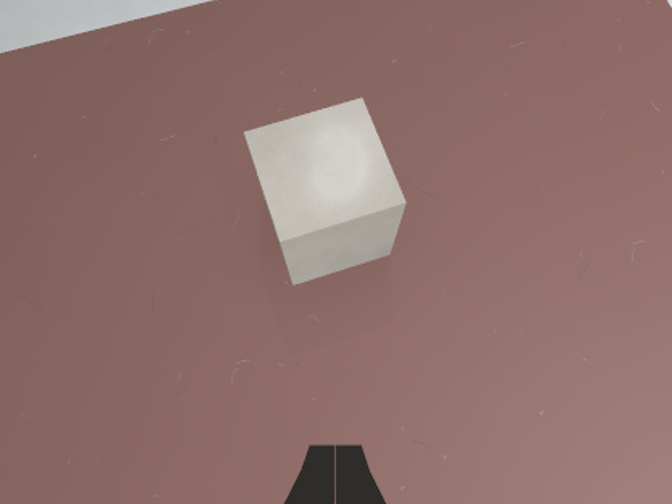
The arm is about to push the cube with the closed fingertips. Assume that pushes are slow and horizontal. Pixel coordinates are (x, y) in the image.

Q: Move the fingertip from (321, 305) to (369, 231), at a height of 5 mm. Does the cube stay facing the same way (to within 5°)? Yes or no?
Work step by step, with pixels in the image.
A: In the image, it goes mostly up.
The center of mass is at (324, 199). Projected to the push's height, it's at (325, 221).
The push's line passes right of the center of mass.
Pushing up, right of the center of mass, turns it counterclockwise.
Answer: No
